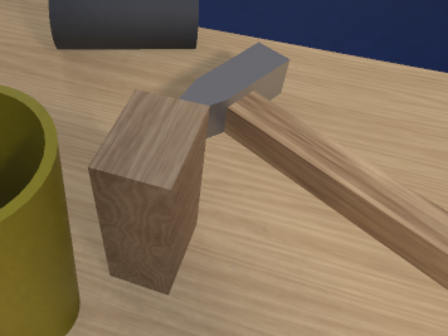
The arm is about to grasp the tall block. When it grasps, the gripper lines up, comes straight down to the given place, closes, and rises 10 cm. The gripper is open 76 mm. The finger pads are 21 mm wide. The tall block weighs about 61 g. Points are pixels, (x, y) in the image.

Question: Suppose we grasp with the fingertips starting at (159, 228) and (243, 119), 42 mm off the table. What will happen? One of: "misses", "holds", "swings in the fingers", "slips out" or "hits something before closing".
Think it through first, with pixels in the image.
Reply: Way in: a finger hits the tall block at (177, 178).
Answer: hits something before closing
